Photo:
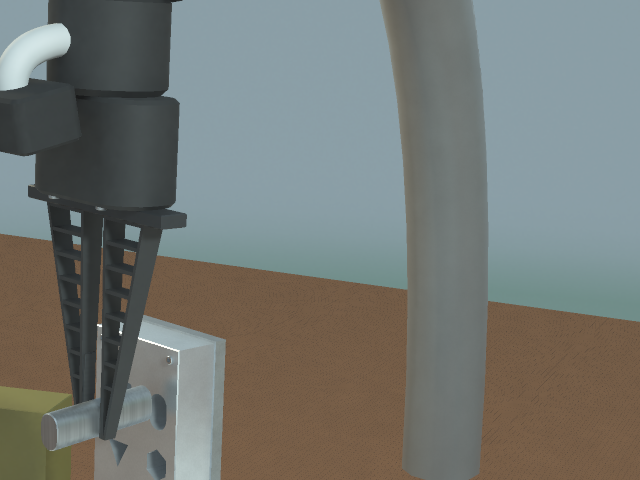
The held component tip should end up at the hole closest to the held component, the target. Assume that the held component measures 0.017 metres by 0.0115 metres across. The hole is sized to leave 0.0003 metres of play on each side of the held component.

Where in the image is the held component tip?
(144, 402)

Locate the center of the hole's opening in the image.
(157, 412)

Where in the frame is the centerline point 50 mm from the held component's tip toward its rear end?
(59, 429)

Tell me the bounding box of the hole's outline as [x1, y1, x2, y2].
[149, 393, 166, 430]

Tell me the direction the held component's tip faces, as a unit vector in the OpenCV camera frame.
[0.64, -0.14, 0.76]

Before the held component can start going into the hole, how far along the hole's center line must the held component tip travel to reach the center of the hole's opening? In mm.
8.3 mm

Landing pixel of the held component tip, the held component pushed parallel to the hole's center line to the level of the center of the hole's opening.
(157, 399)

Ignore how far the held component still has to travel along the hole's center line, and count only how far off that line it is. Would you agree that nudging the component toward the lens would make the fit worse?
Yes

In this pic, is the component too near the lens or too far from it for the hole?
Too near

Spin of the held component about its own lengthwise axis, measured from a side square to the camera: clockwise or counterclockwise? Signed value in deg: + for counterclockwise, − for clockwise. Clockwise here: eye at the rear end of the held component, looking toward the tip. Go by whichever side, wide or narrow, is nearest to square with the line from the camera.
-25

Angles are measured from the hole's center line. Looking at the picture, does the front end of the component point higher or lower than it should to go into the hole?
higher

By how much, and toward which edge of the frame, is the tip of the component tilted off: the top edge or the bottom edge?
3° toward the top edge

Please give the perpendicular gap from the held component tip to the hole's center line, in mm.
6.0 mm
